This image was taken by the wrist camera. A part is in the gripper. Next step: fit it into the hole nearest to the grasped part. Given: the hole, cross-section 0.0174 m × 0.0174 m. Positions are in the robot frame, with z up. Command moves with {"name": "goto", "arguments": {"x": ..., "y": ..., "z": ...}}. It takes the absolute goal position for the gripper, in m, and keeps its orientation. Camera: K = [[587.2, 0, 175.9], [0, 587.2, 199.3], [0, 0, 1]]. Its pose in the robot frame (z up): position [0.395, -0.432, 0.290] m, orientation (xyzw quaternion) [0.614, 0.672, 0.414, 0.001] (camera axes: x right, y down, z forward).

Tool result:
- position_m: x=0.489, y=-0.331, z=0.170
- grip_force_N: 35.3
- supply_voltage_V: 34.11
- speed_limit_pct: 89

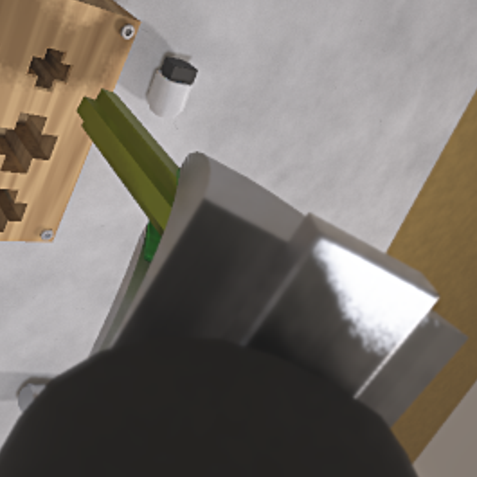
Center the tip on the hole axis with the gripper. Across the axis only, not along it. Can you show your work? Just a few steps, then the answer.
Now at x=0.489, y=-0.331, z=0.170
Move by x=0.004, y=-0.001, z=0.000
x: 0.489 + 0.004 = 0.493
y: -0.331 - 0.001 = -0.332
z: 0.170 + 0.000 = 0.170
Answer: {"name": "goto", "arguments": {"x": 0.493, "y": -0.332, "z": 0.170}}

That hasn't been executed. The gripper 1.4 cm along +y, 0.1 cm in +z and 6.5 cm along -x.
{"name": "goto", "arguments": {"x": 0.424, "y": -0.317, "z": 0.171}}
